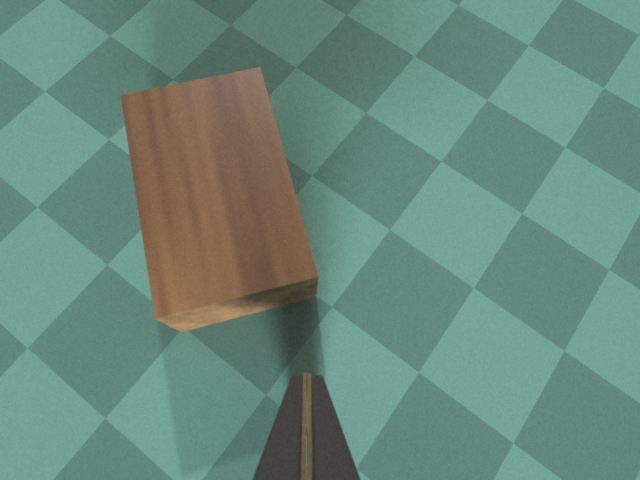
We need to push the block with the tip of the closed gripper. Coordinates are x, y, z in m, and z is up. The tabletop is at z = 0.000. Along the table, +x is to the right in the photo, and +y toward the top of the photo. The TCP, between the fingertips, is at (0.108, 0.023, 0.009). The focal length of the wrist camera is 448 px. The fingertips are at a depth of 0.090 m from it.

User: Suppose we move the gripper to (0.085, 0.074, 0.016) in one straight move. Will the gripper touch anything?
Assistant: Yes

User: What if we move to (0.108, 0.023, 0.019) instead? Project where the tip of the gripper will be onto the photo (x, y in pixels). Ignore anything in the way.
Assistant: (306, 409)

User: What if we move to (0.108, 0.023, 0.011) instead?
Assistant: (306, 408)

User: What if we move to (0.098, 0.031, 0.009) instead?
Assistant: (258, 362)
